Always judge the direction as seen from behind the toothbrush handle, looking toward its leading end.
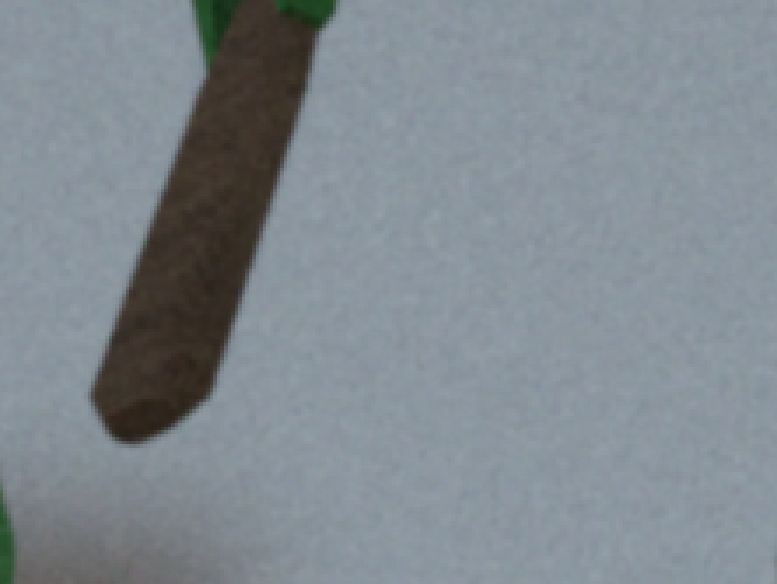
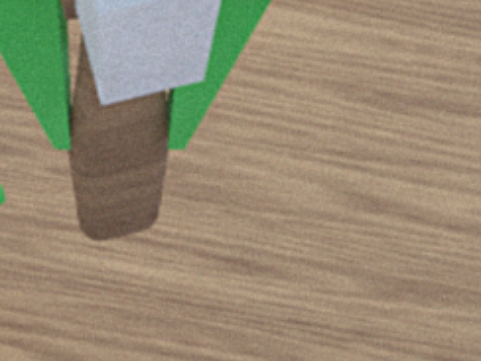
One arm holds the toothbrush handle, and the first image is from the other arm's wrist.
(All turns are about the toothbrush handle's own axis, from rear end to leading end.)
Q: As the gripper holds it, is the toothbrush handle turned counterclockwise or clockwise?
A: counterclockwise

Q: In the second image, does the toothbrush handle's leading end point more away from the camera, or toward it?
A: away
